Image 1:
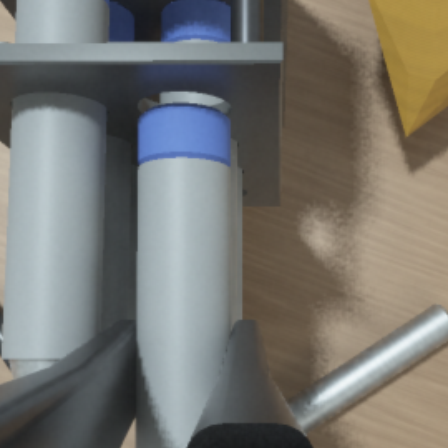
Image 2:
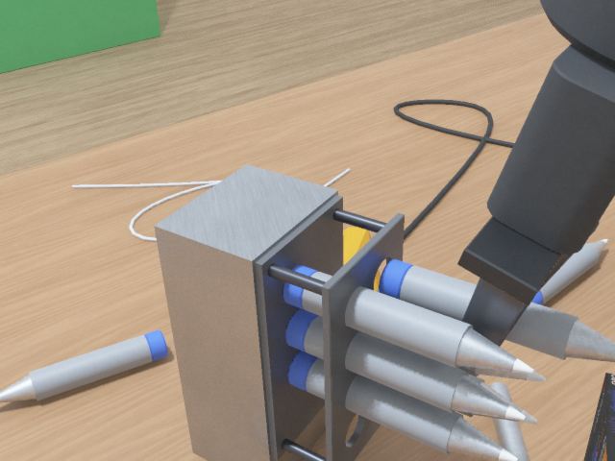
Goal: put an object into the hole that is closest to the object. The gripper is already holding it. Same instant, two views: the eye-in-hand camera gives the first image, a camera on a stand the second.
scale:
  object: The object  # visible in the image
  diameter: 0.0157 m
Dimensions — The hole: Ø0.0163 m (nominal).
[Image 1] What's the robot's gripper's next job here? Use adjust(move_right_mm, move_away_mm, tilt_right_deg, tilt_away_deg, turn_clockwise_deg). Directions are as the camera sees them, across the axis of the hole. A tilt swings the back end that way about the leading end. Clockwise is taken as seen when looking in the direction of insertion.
adjust(0.0, 0.2, -1, 0, 0)
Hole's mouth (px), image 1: [185, 108]
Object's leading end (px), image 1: [184, 116]
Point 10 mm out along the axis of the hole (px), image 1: [184, 164]
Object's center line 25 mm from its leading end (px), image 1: [184, 259]
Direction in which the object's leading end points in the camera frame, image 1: [-0.01, -0.99, 0.12]
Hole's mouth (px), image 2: [383, 277]
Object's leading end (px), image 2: [386, 277]
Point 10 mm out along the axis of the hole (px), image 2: [406, 284]
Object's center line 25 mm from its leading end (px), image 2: [446, 297]
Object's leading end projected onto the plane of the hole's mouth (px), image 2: [383, 276]
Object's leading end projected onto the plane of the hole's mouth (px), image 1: [185, 108]
